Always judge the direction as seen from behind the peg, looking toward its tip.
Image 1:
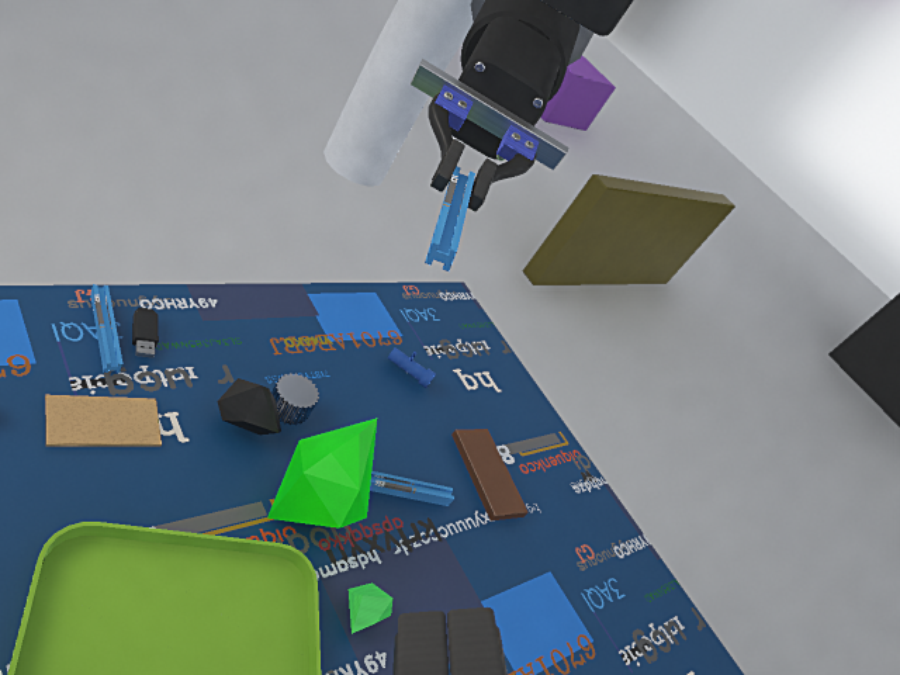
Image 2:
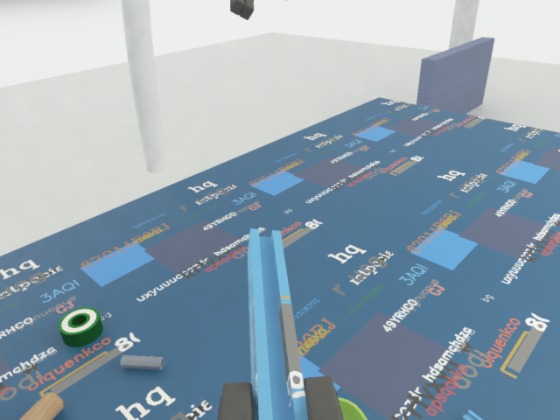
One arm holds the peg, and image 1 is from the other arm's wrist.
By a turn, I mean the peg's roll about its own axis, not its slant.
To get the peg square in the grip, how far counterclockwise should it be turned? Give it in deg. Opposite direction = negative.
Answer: 10
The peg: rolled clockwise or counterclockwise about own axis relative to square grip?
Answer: clockwise
